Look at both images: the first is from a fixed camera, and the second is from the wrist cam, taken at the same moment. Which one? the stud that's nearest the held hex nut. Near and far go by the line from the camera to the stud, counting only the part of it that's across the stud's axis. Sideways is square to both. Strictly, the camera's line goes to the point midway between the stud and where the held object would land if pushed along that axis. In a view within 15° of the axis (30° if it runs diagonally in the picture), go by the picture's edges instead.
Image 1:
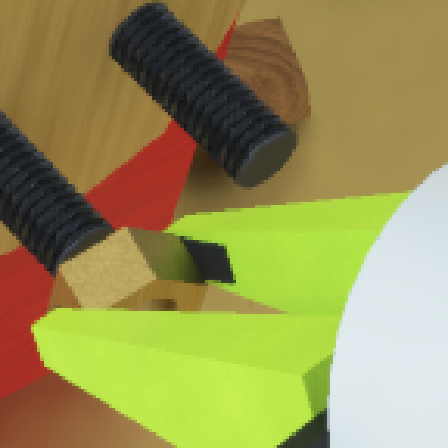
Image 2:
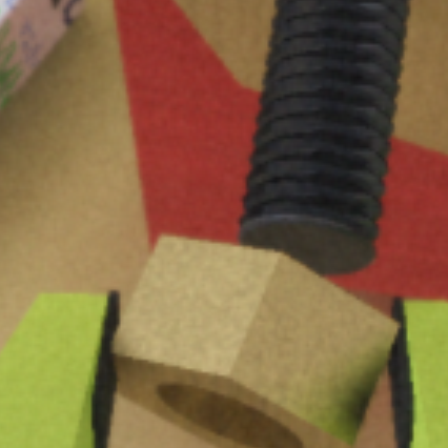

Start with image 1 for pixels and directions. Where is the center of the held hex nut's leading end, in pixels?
[110, 273]
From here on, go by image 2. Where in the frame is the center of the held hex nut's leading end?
[278, 301]
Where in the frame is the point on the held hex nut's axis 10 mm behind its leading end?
[242, 387]
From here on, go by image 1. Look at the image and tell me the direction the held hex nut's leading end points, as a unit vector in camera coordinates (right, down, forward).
[-0.33, -0.77, 0.55]
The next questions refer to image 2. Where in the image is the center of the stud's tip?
[306, 250]
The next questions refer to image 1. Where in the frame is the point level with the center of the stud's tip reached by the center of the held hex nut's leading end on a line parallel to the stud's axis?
[84, 245]
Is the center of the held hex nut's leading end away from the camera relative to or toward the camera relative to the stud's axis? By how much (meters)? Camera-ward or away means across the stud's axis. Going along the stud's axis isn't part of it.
Toward, 0.005 m
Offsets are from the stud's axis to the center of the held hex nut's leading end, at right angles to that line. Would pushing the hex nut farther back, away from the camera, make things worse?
No
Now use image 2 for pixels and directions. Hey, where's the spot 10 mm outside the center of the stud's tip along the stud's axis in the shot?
[293, 336]
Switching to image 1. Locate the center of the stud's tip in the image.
[87, 256]
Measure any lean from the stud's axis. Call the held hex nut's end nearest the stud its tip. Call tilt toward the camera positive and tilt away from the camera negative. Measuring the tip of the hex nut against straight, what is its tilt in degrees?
-7.3°
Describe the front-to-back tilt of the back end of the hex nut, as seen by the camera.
Leaning toward the camera
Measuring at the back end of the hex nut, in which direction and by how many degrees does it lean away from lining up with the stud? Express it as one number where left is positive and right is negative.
+11.0°
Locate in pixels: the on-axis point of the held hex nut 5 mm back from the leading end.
[121, 292]
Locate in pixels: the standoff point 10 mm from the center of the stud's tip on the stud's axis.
[119, 290]
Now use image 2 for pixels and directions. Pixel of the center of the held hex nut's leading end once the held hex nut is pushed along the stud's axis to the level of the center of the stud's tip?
[289, 231]
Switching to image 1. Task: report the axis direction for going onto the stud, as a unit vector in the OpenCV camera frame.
[-0.54, -0.69, 0.48]
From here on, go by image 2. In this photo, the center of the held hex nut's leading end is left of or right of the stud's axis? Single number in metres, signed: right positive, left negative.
-0.002
